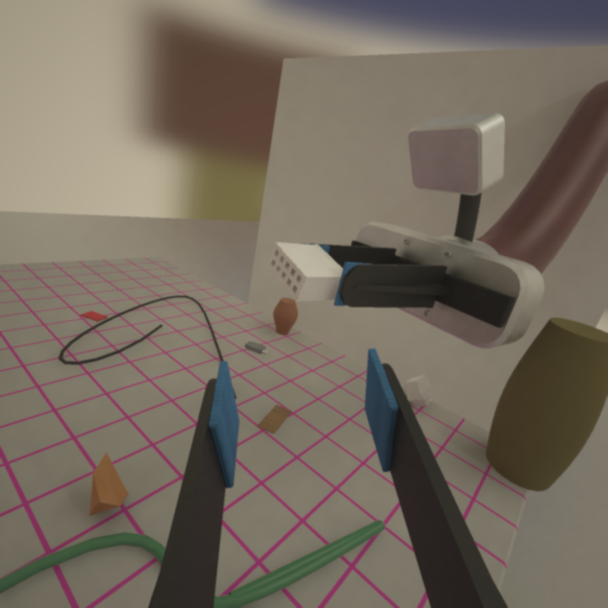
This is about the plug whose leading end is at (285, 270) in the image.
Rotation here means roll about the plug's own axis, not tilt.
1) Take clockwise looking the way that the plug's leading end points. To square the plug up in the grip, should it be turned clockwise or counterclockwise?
Clockwise
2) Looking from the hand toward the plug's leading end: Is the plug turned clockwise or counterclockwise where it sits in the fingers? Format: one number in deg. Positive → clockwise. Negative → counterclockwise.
-15
